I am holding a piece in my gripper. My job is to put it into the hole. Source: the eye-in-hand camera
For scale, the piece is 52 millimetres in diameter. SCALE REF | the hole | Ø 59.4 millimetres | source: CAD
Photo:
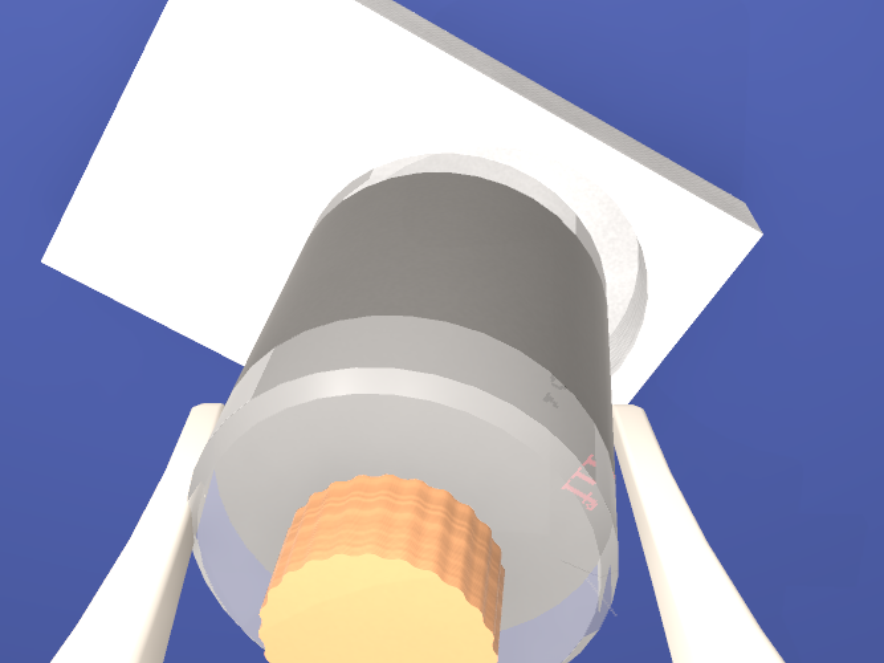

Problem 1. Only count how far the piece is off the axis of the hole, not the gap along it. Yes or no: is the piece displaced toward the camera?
Yes
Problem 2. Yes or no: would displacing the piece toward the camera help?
No
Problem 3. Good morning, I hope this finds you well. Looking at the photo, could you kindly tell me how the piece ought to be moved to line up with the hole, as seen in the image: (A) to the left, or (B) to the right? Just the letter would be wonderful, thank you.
B
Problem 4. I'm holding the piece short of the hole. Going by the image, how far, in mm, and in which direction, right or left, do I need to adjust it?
6.1 mm, right
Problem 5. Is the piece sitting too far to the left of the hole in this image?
Yes
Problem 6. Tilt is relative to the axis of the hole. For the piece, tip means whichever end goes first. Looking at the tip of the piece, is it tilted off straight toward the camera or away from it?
Toward
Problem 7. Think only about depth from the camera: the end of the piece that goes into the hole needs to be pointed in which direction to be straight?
Away from the camera
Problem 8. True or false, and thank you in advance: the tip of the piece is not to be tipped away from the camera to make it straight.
False
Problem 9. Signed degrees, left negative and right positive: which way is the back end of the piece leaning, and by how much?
-5°
